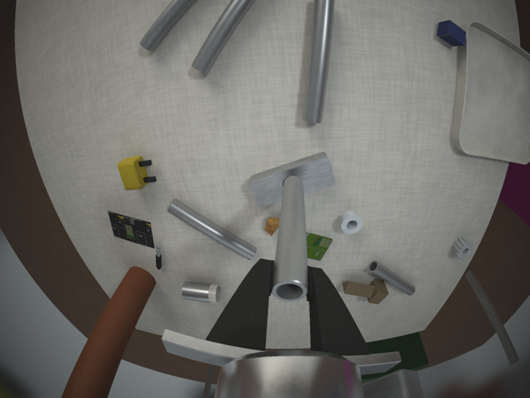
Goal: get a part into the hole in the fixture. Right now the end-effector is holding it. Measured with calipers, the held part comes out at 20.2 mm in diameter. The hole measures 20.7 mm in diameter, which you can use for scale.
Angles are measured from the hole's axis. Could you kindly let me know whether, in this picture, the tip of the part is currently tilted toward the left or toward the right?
The tip is tilted toward the right.
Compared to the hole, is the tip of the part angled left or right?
Right.
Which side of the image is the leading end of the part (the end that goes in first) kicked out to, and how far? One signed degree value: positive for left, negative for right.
-2.5°
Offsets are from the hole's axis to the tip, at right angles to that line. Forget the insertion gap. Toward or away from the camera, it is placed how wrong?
Too much toward the camera
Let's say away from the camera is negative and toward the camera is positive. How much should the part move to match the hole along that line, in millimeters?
-5.7 mm
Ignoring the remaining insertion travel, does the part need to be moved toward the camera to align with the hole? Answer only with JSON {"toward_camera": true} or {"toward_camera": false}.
{"toward_camera": false}
